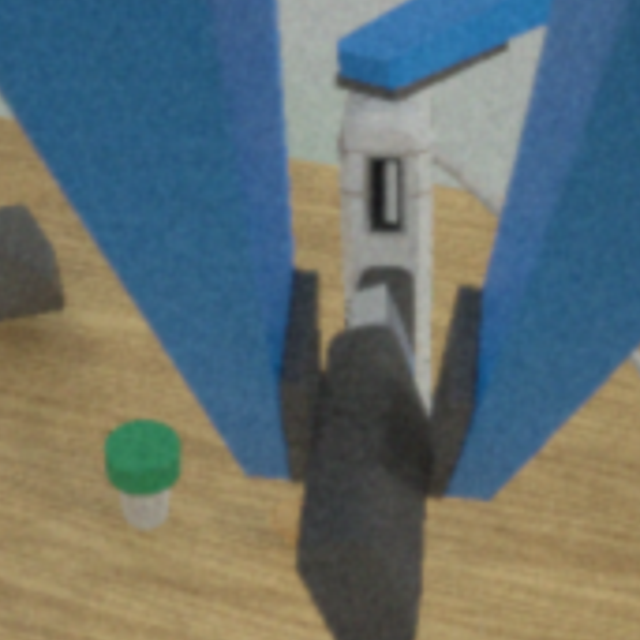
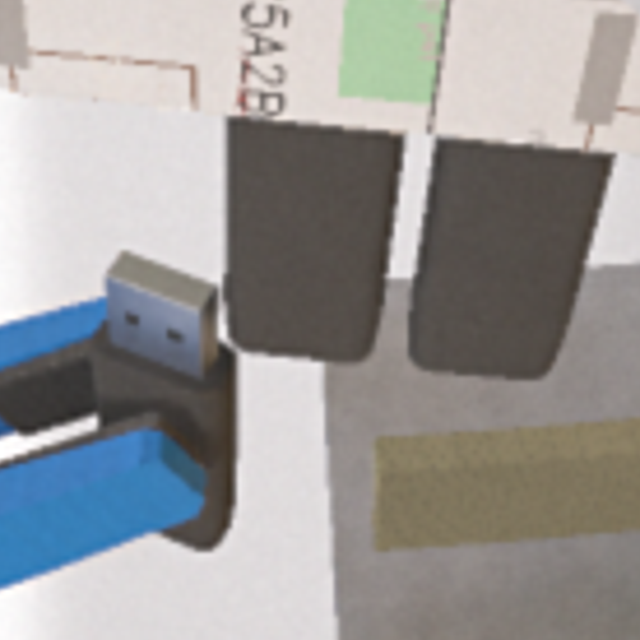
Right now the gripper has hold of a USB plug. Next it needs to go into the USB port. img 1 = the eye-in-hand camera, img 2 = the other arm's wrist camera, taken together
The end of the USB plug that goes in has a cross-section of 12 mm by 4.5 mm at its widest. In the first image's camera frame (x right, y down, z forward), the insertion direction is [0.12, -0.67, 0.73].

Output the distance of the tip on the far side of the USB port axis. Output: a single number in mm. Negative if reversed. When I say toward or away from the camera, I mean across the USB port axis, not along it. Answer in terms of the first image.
4.5

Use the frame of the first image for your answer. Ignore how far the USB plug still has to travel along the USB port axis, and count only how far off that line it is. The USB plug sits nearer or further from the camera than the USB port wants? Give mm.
Further, 4.5 mm.

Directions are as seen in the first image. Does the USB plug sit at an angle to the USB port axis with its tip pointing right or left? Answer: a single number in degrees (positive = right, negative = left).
0

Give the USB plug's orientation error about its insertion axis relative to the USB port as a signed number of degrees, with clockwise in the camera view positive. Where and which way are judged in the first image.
-18°

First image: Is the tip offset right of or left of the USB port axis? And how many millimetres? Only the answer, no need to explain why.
1.7 mm right

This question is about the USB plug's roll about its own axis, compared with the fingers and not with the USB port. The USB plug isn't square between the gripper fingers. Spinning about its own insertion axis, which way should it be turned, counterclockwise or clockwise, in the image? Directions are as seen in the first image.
clockwise
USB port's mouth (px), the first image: (385, 195)
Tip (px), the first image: (384, 326)
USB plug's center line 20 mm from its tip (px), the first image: (375, 424)
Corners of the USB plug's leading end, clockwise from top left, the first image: (352, 292), (386, 283), (416, 359), (383, 367)
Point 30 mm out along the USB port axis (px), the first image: (373, 304)
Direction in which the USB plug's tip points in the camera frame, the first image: [0.12, -0.67, 0.73]
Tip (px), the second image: (161, 279)
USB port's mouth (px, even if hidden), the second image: (108, 69)
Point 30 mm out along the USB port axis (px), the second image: (121, 279)
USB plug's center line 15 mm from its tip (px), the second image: (164, 364)
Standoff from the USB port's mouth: 27.8 mm
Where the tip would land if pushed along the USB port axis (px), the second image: (154, 82)
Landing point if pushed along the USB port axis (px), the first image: (394, 223)

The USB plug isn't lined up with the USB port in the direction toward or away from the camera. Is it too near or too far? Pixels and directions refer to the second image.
Too near

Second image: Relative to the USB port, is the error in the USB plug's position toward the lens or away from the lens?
Toward the lens
